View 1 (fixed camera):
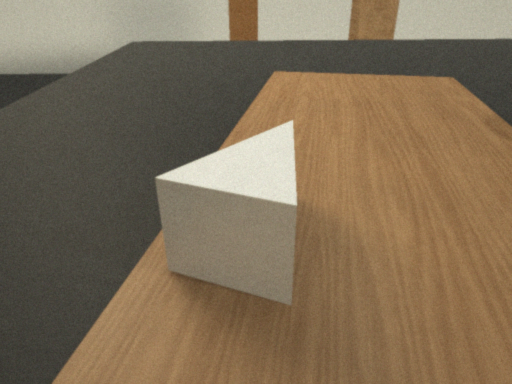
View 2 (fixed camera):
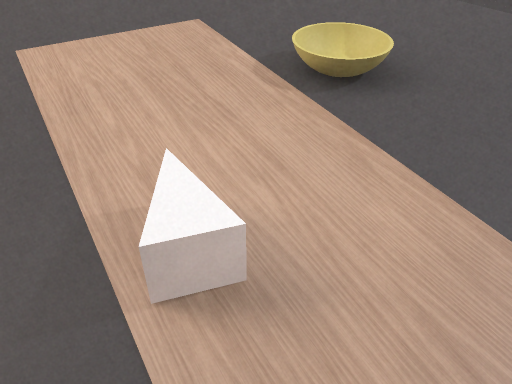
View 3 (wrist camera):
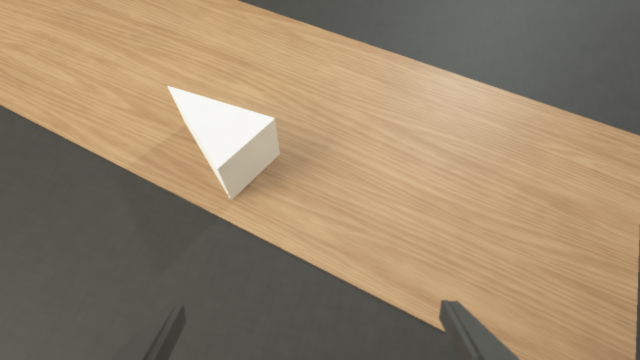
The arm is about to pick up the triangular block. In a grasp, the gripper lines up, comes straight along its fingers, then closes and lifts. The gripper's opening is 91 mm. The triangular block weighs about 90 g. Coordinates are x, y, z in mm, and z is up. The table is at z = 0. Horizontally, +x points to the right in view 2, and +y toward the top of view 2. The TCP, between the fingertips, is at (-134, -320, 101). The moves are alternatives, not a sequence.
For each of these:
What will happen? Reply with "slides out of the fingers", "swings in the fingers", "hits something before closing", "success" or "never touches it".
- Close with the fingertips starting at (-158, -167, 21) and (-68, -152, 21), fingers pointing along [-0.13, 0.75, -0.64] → success
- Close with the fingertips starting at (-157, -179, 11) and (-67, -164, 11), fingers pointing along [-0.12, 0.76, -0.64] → success
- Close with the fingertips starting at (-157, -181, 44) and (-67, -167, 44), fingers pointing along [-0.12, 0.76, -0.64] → slides out of the fingers
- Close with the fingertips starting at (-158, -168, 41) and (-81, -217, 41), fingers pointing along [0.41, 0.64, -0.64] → slides out of the fingers
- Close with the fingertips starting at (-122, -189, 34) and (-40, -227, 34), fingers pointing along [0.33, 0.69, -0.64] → hits something before closing
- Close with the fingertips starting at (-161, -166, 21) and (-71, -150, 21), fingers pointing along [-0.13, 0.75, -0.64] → success
